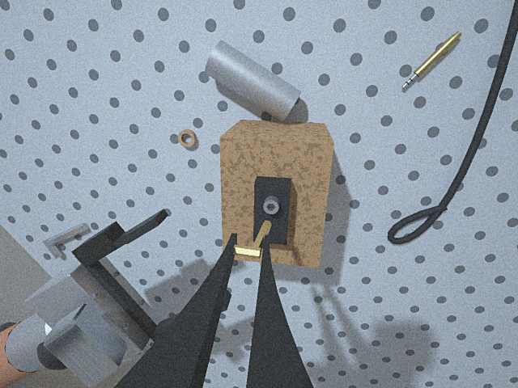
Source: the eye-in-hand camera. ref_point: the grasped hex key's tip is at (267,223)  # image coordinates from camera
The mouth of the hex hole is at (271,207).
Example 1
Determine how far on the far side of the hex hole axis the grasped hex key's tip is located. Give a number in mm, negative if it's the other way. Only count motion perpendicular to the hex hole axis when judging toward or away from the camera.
0.0
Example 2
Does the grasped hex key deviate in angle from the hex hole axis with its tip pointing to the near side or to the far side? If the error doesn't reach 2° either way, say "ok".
ok
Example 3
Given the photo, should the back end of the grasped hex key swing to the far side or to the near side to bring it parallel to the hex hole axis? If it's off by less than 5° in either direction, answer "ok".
ok
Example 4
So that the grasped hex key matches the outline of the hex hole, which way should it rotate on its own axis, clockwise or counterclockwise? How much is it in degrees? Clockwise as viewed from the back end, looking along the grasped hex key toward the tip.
Hard to tell from this view: probably between 22° clockwise and 11° counterclockwise. I'd look again from closer, or from another side.
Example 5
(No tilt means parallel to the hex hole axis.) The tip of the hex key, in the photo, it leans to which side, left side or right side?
right
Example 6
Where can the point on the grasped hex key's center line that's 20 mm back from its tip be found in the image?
(260,240)
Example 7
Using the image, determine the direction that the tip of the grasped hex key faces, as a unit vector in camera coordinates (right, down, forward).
[0.22, -0.37, 0.90]
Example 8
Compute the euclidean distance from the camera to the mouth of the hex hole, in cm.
20.4 cm
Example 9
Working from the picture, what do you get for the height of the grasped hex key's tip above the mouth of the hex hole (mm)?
24.1
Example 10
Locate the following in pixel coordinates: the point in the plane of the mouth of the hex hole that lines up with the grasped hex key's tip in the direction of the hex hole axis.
(271,207)
